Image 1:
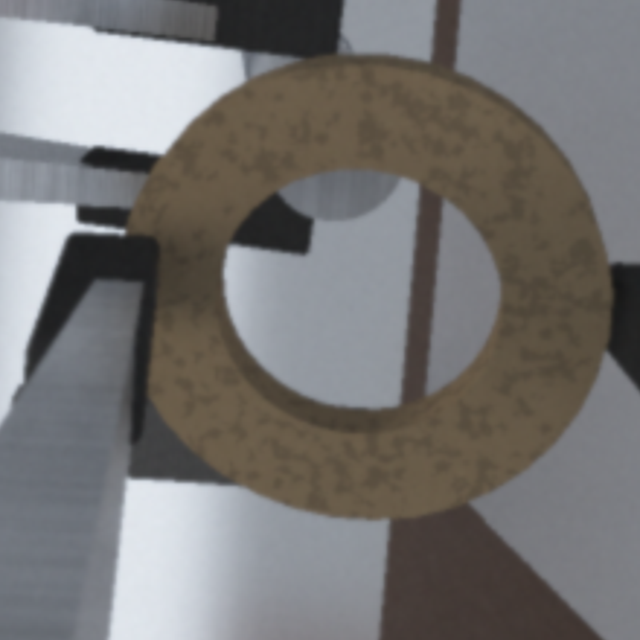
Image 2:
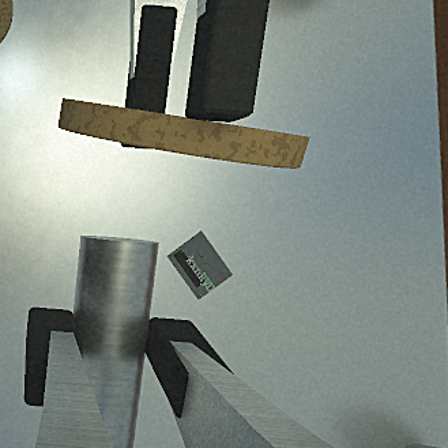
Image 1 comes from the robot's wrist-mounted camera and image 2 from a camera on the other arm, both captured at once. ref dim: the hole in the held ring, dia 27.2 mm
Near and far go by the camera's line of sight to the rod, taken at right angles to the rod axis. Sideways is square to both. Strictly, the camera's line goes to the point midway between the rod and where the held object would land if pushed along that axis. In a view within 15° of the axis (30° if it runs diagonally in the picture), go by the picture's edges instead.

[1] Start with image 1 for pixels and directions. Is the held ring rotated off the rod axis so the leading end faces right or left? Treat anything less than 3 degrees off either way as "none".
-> Right
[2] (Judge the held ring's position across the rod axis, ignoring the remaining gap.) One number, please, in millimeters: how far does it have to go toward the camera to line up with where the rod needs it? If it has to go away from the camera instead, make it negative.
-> +8.7 mm
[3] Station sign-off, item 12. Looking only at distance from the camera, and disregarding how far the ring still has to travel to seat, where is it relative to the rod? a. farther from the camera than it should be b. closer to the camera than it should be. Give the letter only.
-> a
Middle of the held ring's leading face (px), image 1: (359, 285)
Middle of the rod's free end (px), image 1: (336, 154)
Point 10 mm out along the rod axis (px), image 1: (346, 175)
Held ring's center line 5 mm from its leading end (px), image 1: (356, 304)
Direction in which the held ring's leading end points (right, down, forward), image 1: [0.19, -0.34, 0.92]
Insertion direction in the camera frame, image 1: [0.01, -0.29, 0.96]
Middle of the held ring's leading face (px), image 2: (174, 145)
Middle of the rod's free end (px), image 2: (119, 239)
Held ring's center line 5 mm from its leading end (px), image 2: (180, 119)
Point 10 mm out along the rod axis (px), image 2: (125, 188)
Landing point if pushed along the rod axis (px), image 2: (162, 242)
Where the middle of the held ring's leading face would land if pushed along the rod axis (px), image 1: (340, 232)
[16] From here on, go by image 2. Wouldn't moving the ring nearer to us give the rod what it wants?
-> Yes
